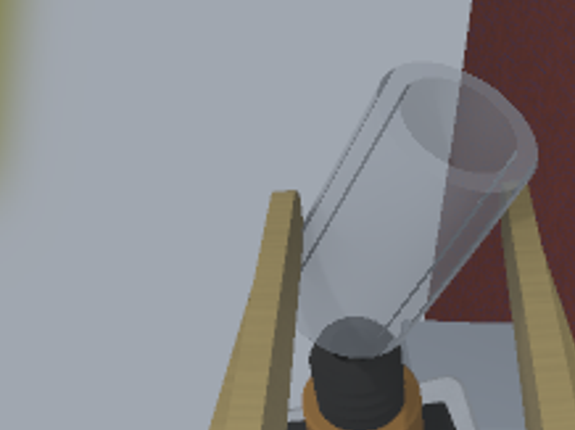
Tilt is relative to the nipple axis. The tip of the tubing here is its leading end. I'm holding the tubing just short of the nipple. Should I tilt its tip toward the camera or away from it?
Toward the camera.
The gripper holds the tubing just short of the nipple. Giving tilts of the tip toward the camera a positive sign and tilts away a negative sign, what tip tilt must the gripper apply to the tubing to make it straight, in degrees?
+9°
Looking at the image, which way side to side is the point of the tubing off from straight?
Left
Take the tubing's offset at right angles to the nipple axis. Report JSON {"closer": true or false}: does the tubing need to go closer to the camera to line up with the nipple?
{"closer": false}
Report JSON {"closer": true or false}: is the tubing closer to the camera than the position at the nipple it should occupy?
{"closer": true}
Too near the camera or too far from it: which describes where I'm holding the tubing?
Too near the camera.
